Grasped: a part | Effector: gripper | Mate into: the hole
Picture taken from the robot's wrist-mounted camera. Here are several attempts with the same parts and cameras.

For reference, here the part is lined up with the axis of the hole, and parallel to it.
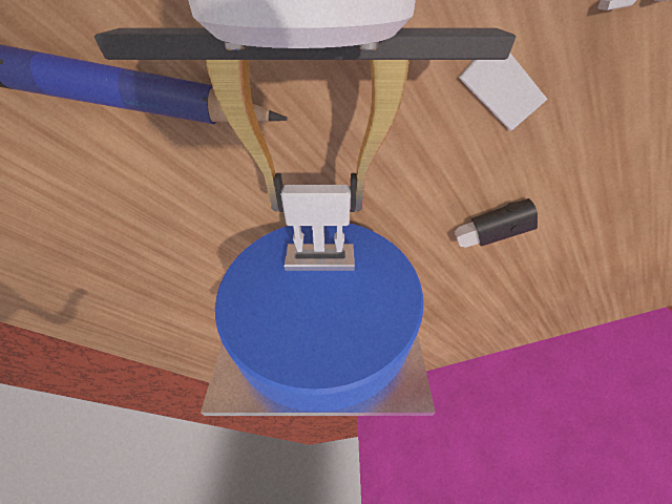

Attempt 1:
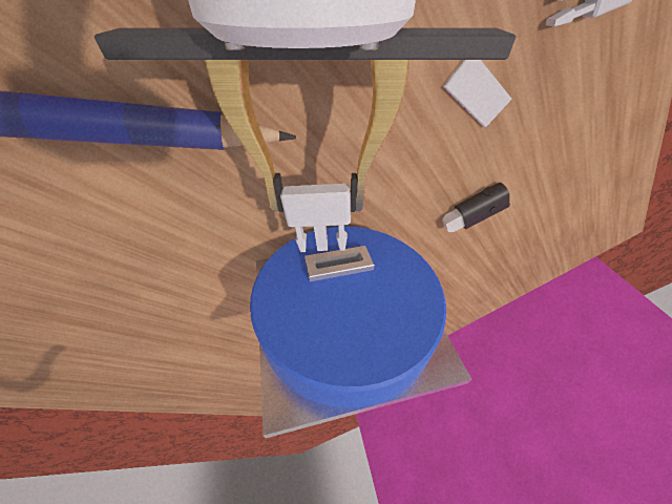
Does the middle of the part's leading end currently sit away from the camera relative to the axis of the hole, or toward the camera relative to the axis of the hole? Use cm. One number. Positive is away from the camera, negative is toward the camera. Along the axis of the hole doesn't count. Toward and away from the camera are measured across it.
-0.2

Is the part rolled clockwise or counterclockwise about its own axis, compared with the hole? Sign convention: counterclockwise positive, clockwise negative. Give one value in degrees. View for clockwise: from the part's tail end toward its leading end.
-13

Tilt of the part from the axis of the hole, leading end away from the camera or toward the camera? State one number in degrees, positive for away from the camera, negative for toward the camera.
1
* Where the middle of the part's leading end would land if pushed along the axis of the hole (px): (323, 263)
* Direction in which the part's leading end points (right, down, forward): [0.06, 0.68, 0.73]
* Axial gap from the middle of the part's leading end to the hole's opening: 1.3 cm

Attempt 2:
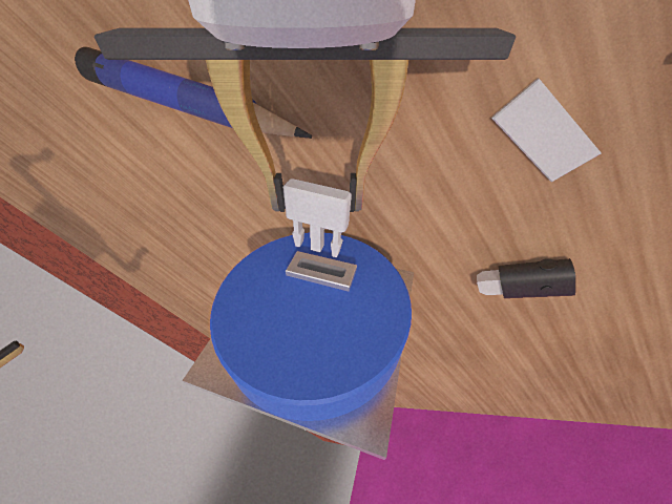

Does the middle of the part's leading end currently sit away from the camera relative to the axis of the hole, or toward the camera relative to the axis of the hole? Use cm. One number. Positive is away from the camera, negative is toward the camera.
0.2

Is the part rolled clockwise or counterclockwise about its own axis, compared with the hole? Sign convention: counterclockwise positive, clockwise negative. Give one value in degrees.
-1

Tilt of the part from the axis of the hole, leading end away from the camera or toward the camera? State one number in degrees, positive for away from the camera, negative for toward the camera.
1
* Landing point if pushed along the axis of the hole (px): (318, 264)
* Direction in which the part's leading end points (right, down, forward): [-0.04, 0.69, 0.72]
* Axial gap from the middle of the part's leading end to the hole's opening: 1.3 cm

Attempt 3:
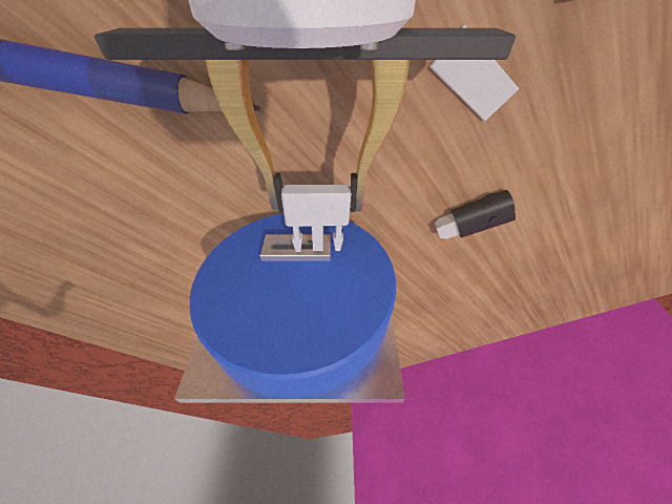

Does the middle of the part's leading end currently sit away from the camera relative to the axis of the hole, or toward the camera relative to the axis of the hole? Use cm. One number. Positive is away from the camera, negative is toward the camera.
-0.6

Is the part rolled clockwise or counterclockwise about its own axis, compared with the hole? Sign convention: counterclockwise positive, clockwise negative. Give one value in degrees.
3

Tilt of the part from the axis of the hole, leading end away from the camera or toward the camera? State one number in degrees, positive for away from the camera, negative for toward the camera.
0
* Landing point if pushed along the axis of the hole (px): (318, 250)
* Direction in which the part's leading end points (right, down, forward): [-0.03, 0.68, 0.73]
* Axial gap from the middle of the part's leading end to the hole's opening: 0.2 cm

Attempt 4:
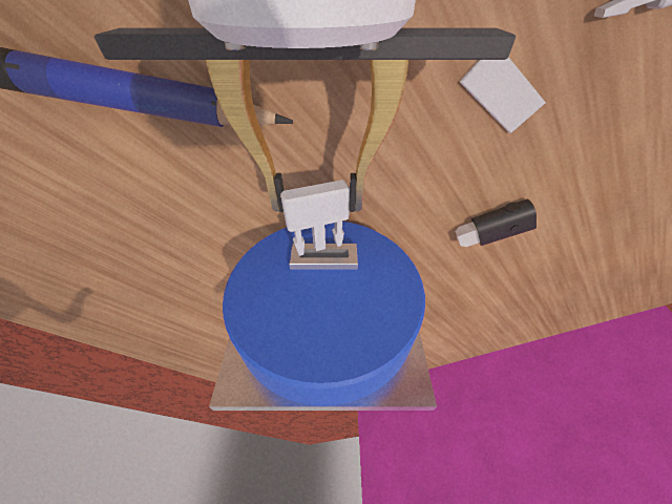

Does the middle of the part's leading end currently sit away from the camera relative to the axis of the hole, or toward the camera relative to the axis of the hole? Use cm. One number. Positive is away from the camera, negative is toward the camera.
-0.2

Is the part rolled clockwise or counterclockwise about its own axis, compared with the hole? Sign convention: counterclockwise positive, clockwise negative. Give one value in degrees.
18

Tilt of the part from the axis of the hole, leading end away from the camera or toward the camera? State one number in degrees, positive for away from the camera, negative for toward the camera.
2
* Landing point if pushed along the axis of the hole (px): (319, 255)
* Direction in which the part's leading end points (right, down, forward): [0.00, 0.67, 0.75]
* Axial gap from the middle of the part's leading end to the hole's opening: 0.7 cm

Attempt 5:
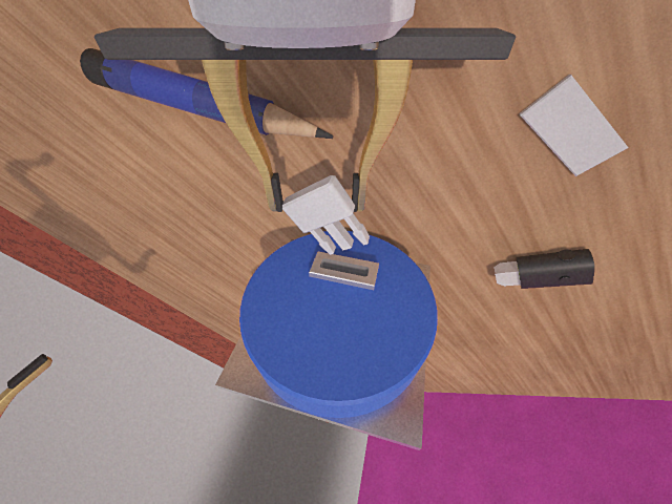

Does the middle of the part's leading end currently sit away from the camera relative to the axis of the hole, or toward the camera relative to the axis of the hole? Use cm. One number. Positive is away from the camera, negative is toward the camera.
0.0

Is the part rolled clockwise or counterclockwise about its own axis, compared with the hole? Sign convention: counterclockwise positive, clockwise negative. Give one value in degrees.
1

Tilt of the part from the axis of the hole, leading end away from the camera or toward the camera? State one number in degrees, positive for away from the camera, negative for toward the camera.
-8
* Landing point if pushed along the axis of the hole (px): (348, 267)
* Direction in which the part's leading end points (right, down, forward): [0.55, 0.65, 0.52]
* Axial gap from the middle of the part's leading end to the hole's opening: 1.8 cm
